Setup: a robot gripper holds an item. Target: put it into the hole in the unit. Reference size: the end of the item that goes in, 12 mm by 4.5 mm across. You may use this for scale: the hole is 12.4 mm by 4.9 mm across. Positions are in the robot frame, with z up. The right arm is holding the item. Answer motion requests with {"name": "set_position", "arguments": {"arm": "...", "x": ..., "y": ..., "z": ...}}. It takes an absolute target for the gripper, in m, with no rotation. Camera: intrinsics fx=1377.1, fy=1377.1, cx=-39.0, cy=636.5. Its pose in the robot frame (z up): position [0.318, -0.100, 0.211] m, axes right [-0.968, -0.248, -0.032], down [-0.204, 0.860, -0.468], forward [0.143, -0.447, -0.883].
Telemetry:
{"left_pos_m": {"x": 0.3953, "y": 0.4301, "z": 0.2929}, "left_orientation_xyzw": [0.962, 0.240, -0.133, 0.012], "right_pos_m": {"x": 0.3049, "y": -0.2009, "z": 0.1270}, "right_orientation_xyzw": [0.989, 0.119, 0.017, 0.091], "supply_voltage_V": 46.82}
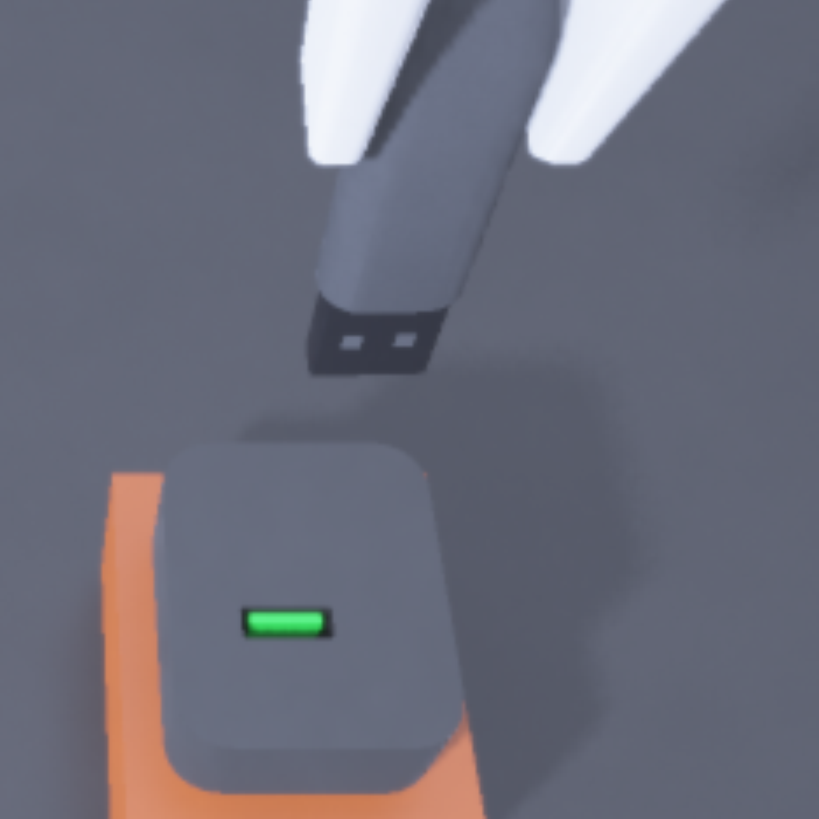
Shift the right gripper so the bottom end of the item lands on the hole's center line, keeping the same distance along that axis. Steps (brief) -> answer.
Now at {"x": 0.3049, "y": -0.2009, "z": 0.1270}
Move by {"x": -0.0013, "y": 0.0046, "z": 0.0000}
x: 0.3049 - 0.0013 = 0.3036
y: -0.2009 + 0.0046 = -0.1963
z: 0.1270 + 0.0000 = 0.1270
=> {"name": "set_position", "arguments": {"arm": "right", "x": 0.3036, "y": -0.1963, "z": 0.1270}}
